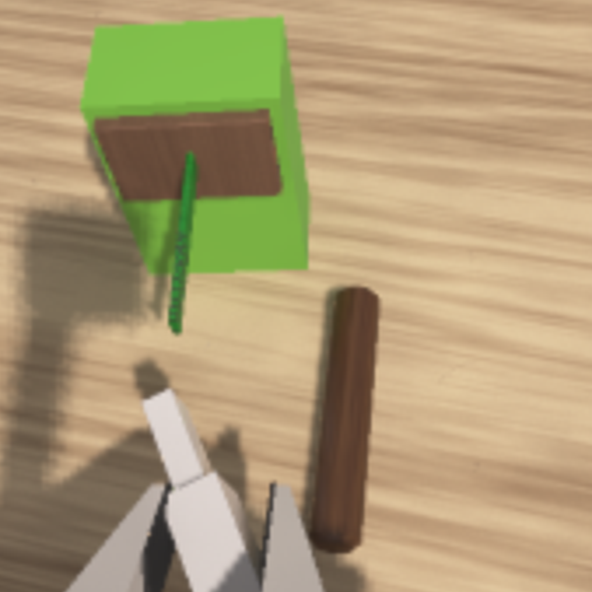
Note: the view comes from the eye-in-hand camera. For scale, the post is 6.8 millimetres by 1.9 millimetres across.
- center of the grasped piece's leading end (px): [164, 404]
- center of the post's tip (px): [174, 327]
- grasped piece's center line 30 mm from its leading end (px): [214, 535]
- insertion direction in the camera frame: [0.00, -0.86, 0.52]
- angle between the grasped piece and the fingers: 45.0°
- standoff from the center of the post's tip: 19.0 mm
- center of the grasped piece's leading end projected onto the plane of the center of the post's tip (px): [173, 325]
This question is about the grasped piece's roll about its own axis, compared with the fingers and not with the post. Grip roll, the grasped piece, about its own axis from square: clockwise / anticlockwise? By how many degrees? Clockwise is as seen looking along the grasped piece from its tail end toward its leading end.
Unclear from this view: somewhere between 8.0° clockwise and 21.0° anticlockwise. I'd look again from closer, or from another side.
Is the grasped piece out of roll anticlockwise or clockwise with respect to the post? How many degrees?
Hard to tell from this view: somewhere between 12.0° clockwise and 17.0° anticlockwise. A closer look or another angle would help.
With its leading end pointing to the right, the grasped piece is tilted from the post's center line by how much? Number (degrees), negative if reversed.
-23.6
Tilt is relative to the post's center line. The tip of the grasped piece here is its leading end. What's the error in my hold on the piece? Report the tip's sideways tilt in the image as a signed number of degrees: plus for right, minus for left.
-23.6°
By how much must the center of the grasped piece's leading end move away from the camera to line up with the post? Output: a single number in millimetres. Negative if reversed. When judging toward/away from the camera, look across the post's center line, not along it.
0.5
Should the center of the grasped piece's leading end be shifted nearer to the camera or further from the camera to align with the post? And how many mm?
further, 0.5 mm
